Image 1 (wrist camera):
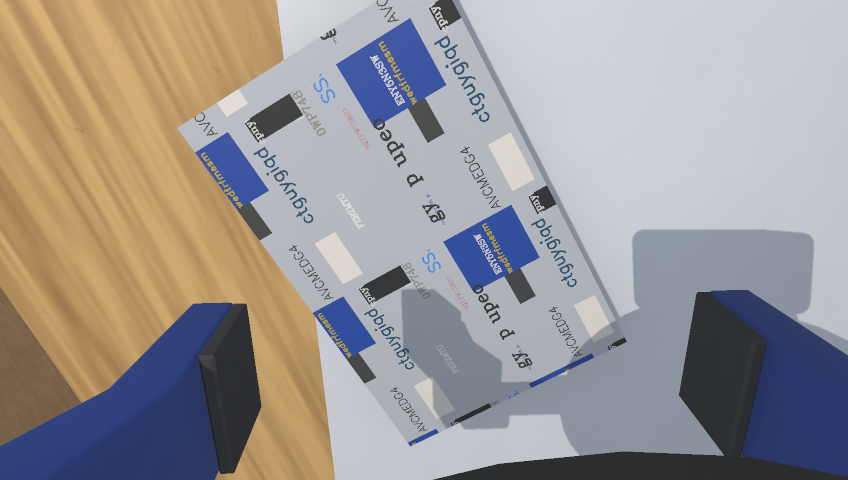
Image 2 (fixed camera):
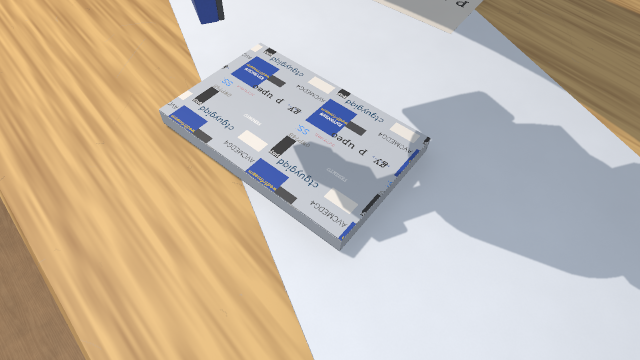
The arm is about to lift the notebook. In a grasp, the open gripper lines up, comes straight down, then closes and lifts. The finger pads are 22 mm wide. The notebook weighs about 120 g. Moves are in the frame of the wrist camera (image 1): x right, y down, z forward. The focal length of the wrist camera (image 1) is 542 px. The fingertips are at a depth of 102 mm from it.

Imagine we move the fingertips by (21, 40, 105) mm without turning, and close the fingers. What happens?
A finger hits the notebook on the way in.
